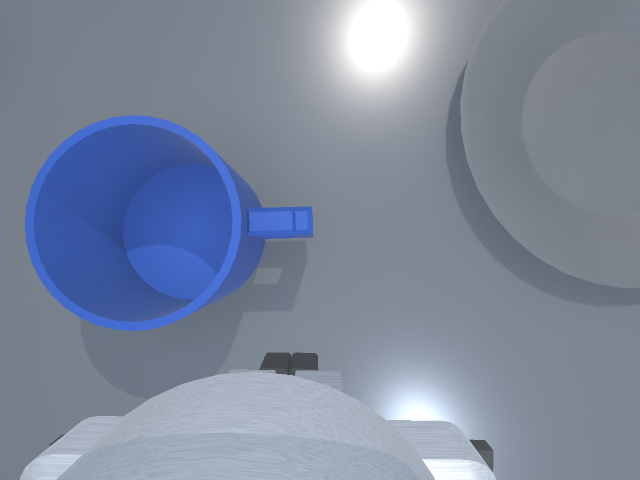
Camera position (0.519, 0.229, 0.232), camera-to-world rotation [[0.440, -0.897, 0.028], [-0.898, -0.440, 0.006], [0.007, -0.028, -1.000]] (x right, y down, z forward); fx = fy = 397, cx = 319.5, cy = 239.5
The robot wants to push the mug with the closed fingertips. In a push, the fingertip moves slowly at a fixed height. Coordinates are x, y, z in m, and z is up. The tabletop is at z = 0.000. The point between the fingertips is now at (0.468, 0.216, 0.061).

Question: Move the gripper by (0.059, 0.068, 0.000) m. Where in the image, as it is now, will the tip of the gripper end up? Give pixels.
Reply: (209, 177)

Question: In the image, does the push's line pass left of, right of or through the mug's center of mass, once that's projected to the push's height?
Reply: Right of it

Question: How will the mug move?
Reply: It slides, and turns counterclockwise by about 40° (seen from above).
